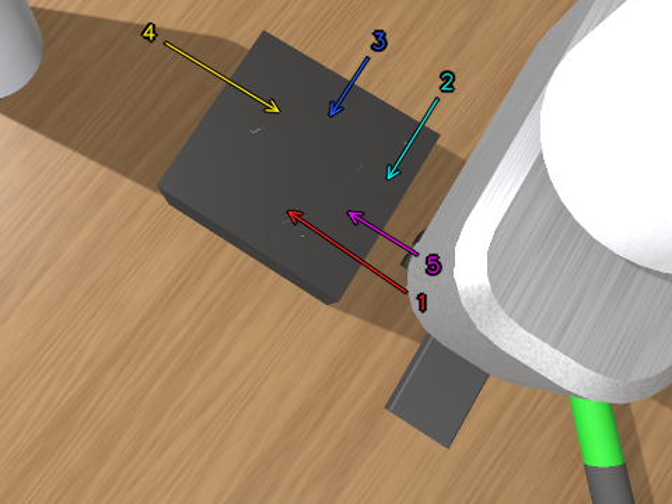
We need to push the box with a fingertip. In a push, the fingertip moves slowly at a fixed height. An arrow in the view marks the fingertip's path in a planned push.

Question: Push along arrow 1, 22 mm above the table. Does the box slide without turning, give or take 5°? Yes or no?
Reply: No
